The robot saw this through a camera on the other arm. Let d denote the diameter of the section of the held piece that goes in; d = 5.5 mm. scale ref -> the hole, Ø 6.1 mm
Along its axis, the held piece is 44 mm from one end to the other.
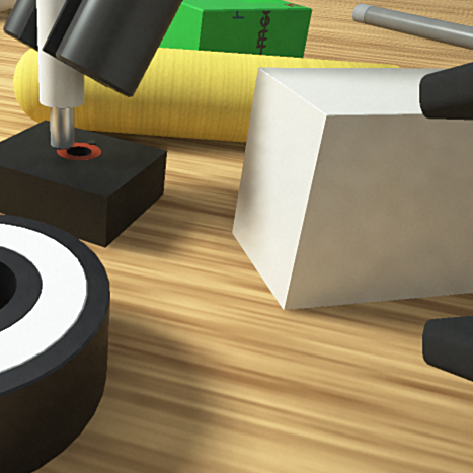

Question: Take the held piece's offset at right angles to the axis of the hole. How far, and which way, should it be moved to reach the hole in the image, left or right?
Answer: 4 mm right
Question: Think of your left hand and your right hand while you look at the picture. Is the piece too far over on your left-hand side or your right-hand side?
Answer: It's too far over on the left-hand side.
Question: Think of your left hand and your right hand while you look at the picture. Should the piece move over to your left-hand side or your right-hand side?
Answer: It should move over to the right-hand side.
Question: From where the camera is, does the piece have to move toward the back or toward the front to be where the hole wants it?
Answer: back
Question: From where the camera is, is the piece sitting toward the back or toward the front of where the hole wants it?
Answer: front
